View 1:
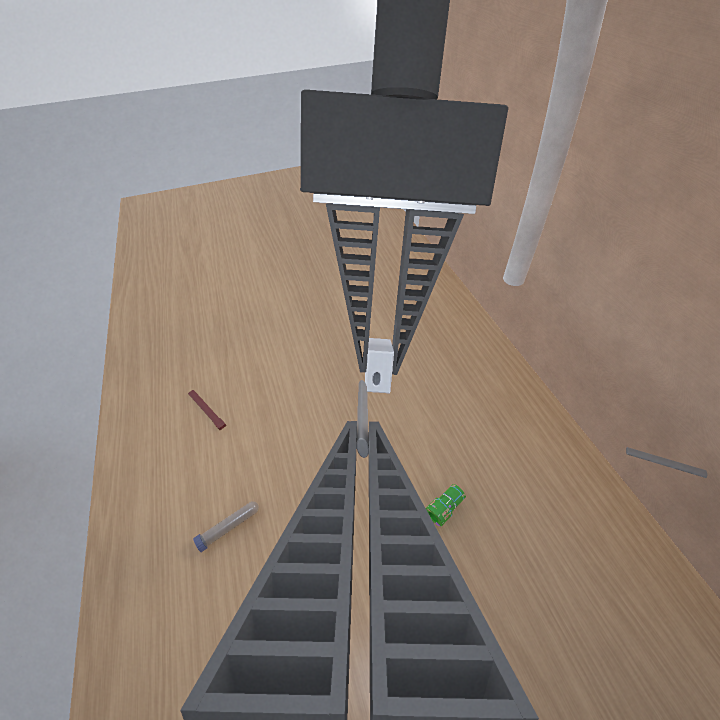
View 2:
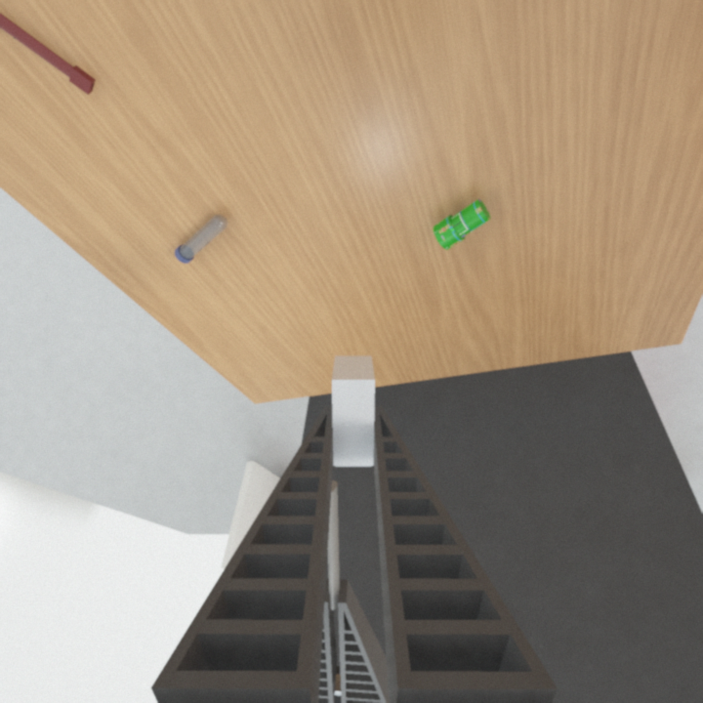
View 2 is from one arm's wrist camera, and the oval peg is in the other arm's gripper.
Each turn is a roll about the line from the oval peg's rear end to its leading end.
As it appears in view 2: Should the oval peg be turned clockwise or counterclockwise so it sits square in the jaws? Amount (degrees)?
Counterclockwise, 12.1 degrees
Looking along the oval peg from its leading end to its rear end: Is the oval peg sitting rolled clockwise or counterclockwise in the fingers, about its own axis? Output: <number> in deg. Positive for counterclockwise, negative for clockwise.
-12.1
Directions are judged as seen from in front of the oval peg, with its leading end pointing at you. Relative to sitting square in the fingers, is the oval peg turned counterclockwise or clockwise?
Clockwise
